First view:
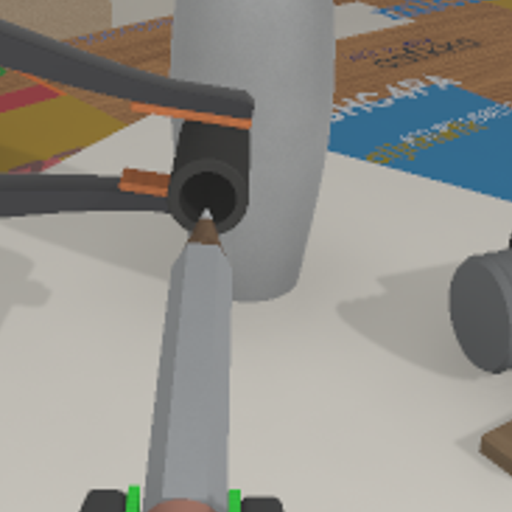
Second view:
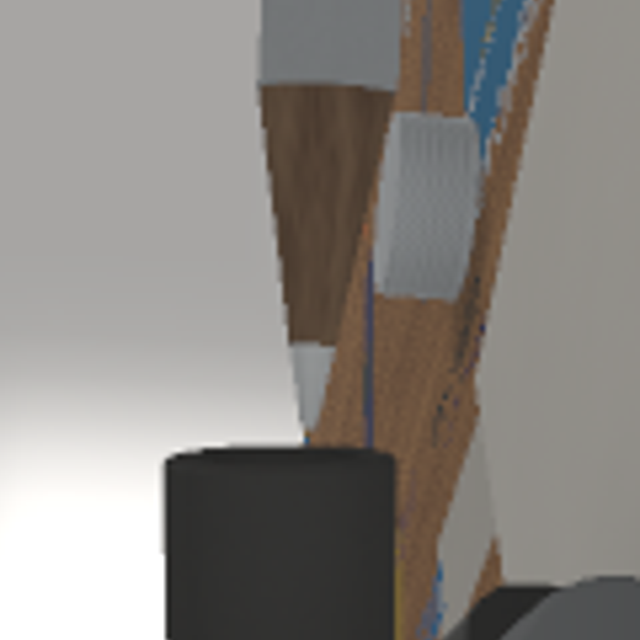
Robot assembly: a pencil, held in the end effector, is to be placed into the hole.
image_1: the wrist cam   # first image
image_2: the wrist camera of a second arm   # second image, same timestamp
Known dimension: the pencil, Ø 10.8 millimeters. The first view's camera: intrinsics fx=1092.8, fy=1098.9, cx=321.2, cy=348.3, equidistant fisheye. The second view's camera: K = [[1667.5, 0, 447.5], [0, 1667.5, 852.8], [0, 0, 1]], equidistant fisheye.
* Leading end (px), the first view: (206, 212)
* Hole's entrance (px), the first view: (207, 198)
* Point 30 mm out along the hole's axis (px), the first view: (200, 262)
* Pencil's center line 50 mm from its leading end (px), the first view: (196, 347)
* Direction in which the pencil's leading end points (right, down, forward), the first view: [-0.06, -0.53, 0.85]
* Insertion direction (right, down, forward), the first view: [-0.05, -0.48, 0.87]
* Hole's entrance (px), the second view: (279, 455)
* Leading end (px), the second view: (308, 428)
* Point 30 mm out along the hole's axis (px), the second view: (279, 25)
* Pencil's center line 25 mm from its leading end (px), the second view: (327, 70)
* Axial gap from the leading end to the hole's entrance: 2 mm
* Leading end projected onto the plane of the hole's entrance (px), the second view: (308, 455)
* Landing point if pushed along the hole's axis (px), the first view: (207, 208)
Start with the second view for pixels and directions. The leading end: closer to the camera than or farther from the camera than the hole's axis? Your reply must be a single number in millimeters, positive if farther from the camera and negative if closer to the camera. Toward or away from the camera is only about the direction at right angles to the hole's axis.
0
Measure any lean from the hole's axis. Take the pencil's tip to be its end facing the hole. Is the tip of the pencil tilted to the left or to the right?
The tip is tilted to the left.
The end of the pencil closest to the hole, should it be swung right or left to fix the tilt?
It should be swung right.
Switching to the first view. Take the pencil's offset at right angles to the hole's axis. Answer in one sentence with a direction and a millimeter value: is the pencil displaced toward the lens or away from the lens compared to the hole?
It is displaced 2 mm away from the lens.
